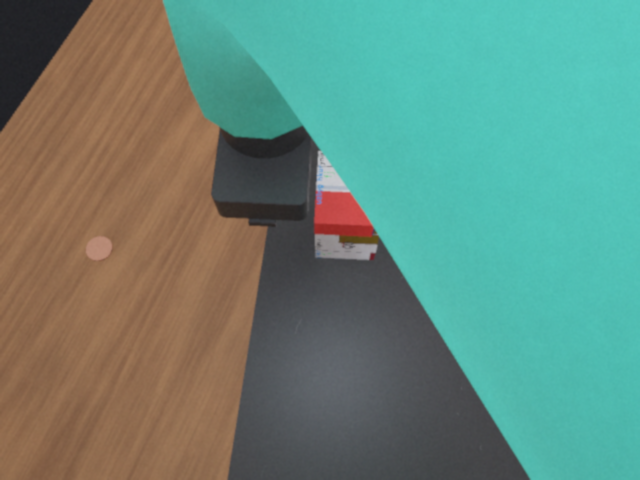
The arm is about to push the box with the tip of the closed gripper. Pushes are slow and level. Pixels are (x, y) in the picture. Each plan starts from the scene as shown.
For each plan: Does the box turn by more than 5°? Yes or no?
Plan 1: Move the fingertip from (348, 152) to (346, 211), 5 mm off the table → No
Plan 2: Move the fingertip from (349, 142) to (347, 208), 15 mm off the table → No
